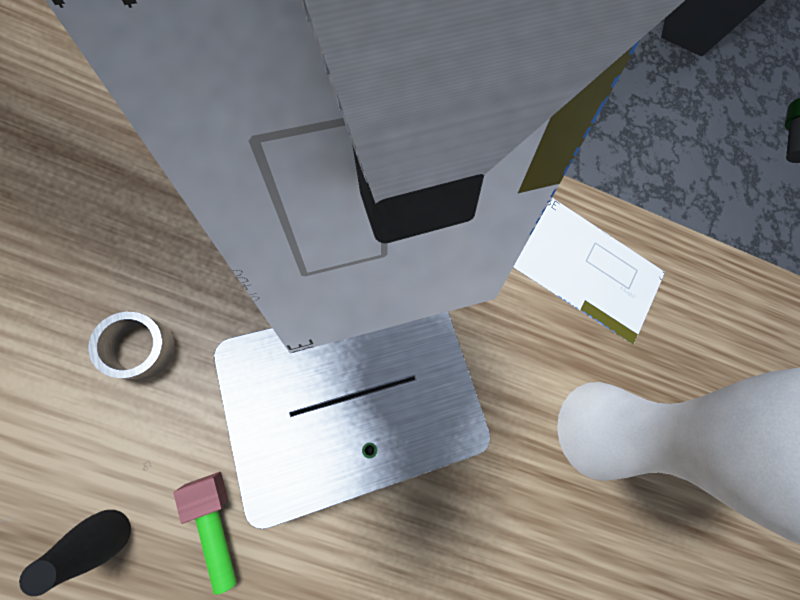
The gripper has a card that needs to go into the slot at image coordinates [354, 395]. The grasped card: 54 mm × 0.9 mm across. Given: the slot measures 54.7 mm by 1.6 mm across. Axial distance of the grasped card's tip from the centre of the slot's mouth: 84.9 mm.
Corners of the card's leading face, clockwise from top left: (295, 349), (489, 297), (490, 300), (295, 352)
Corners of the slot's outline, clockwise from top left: (291, 412), (412, 376), (413, 379), (292, 415)
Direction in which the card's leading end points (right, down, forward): [-0.03, 0.40, 0.92]
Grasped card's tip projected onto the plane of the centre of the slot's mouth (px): (367, 372)
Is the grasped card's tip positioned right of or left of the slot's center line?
Right
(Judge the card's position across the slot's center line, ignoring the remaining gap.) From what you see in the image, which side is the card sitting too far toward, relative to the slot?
The right
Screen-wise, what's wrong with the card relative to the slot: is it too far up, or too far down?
It's too far up on the screen.
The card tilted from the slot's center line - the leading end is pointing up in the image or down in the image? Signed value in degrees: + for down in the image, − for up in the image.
6
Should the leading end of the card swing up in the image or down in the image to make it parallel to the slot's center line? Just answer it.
Up
